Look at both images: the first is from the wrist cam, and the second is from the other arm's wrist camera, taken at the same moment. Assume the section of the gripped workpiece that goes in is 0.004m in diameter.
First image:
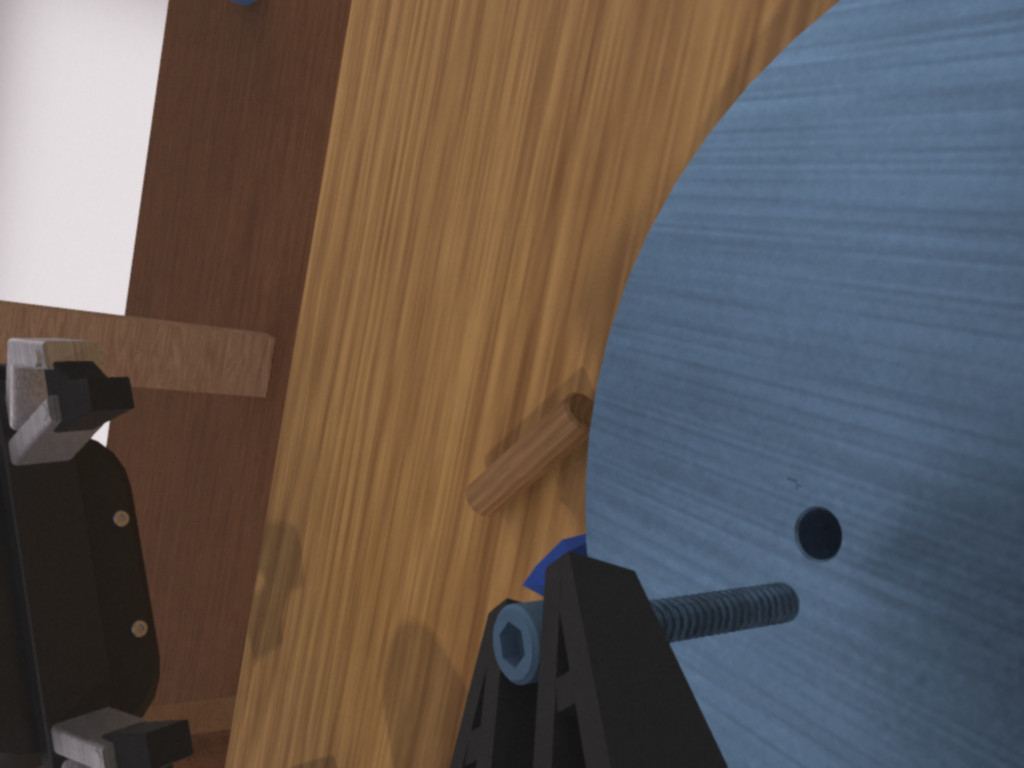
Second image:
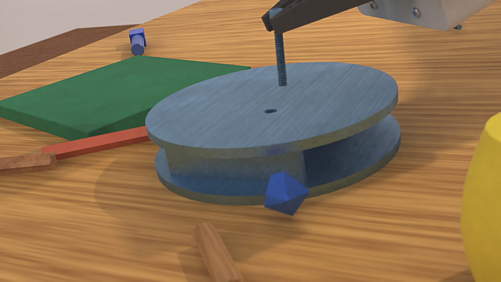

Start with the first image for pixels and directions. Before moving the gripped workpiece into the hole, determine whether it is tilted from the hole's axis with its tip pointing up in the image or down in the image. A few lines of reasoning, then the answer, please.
Tip at (784, 601)
30 mm back along its center line: (544, 639)
If it were straight, that would be at (546, 621)
The difference has a component of 18.2 px down in the image
At about 12.87 px/mm, that's 18.2 / 12.87 = 1.4 mm
Its back end leans asin(1.4 / 30) = 3° that way, so its tip points up in the image
Final answer: Up

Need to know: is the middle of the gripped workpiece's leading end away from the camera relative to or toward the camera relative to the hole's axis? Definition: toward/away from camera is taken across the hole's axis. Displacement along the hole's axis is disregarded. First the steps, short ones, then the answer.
The first image: tip at (784, 601), hole at (817, 534)
The second image: tip at (282, 85), hole at (270, 110)
Let g be the gap along the axis, d the offset away from the first image's camera, and s the offset downward in the first image
s ≈ 6.7 mm
In the first image it looks 3.6 mm out along the axis: 0.59 g + 0.81 d - 0.04 s = 3.6
In the second image it looks 10.2 mm out along the axis: 0.95 g - 0.32 d - 0.02 s = 10.2
Solving: g = 10.0 mm, d = -2.5 mm
Final answer: Toward

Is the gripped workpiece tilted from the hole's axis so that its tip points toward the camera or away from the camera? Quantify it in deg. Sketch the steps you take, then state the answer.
Tip at (784, 601)
30 mm back along its center line: (544, 639)
If it were straight, that would be at (546, 621)
The difference has a component of 2.4 px away from the camera
At about 7.52 px/mm, that's 2.4 / 7.52 = 0.3 mm
Its back end leans asin(0.3 / 30) = 1° that way, so its tip points toward the camera
Final answer: Toward, 1°
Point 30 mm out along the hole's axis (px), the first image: (613, 537)
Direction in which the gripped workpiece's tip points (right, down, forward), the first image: [0.82, 0.04, 0.57]
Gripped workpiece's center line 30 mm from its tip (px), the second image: (277, 17)
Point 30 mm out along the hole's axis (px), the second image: (261, 44)
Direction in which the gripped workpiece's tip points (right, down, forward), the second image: [0.11, 0.92, 0.38]
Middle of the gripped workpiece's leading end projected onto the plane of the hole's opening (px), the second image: (285, 107)
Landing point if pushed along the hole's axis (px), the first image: (845, 597)

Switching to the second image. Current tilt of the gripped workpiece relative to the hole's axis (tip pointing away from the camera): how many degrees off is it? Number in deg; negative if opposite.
1

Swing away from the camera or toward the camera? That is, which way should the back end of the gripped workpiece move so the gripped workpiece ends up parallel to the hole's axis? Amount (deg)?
Away, 1°

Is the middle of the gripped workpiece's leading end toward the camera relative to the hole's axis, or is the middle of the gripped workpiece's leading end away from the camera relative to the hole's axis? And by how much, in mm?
Away, 2.2 mm

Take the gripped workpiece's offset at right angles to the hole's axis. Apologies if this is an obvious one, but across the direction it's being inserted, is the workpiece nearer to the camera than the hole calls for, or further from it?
further
